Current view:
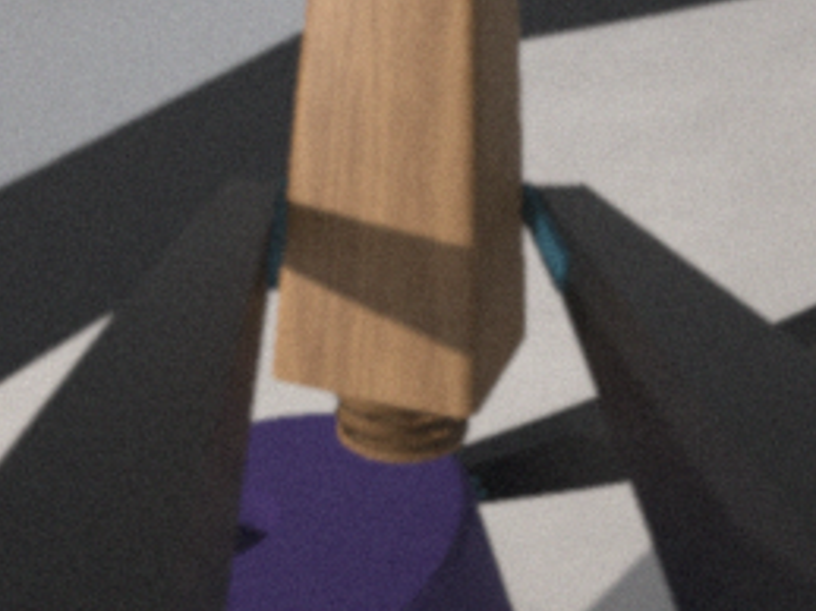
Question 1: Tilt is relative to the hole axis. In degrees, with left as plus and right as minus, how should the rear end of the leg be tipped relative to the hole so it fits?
+18°
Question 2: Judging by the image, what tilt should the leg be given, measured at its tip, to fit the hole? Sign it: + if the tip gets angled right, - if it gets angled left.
18°
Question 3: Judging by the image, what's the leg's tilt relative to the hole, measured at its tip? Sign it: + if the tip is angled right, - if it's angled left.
-18°
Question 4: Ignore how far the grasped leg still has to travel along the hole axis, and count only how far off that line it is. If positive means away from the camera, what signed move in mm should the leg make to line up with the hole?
+16.3 mm
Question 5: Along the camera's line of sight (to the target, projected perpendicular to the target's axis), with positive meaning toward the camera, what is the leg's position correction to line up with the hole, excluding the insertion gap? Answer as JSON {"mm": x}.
{"mm": -16.3}
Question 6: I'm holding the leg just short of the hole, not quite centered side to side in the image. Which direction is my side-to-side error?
Rightward.
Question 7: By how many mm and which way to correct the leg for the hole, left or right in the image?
25.7 mm left
